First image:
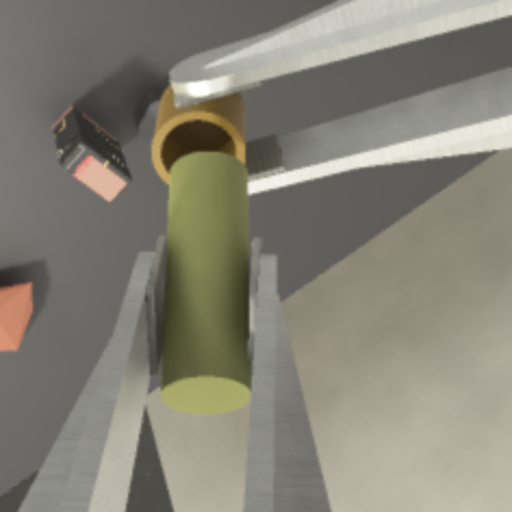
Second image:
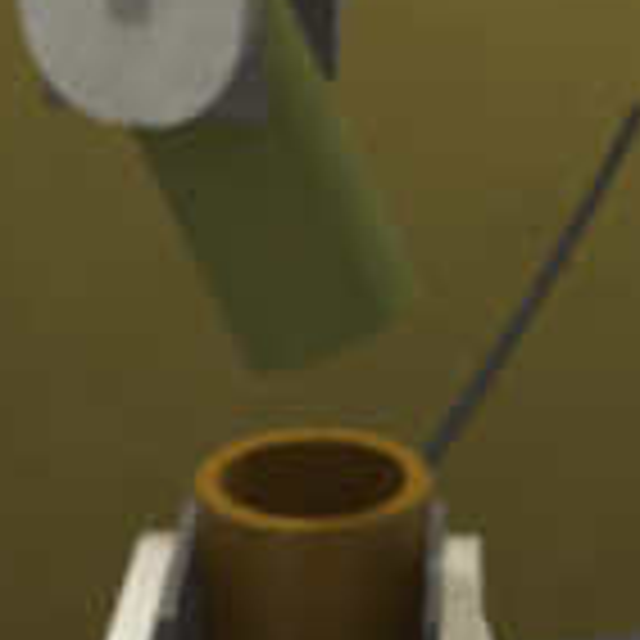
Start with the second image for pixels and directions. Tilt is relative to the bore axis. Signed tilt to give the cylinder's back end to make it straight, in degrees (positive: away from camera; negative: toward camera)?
-8°
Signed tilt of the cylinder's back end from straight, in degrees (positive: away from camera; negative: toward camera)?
+8°
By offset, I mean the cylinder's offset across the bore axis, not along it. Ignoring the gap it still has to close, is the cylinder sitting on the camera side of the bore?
Yes
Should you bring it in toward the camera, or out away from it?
Out away from it
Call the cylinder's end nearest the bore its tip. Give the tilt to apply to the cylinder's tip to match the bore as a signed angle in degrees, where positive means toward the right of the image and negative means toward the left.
-24°
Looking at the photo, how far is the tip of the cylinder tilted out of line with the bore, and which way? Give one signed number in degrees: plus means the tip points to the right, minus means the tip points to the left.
24°
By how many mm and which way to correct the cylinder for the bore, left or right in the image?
2.1 mm left
